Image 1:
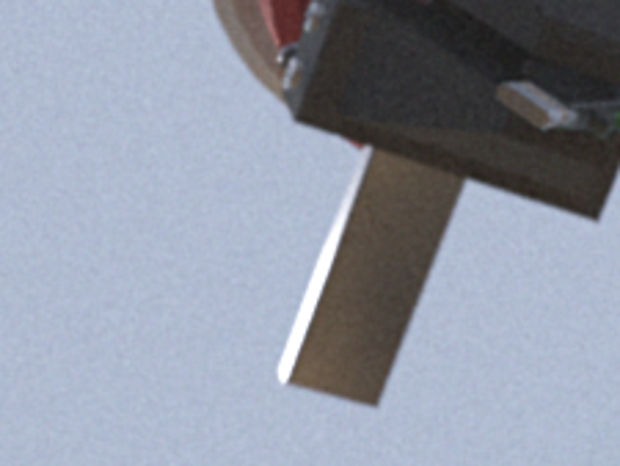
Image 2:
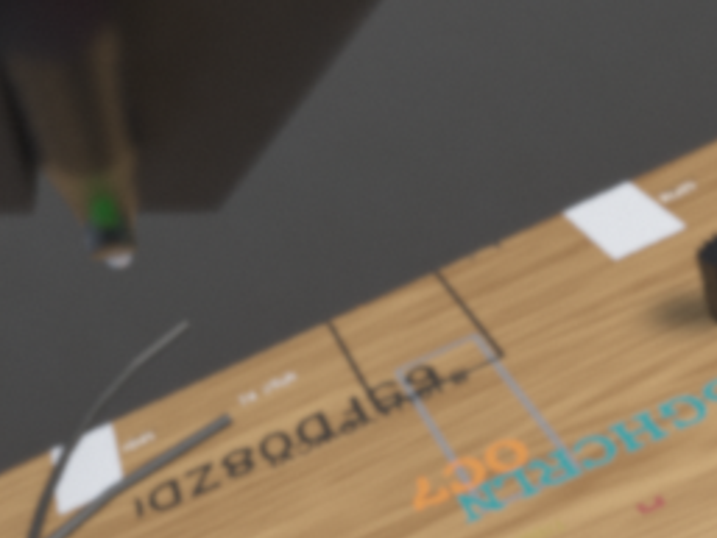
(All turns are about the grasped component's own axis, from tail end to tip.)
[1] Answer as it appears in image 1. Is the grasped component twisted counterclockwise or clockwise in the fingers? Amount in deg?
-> Clockwise, 10°
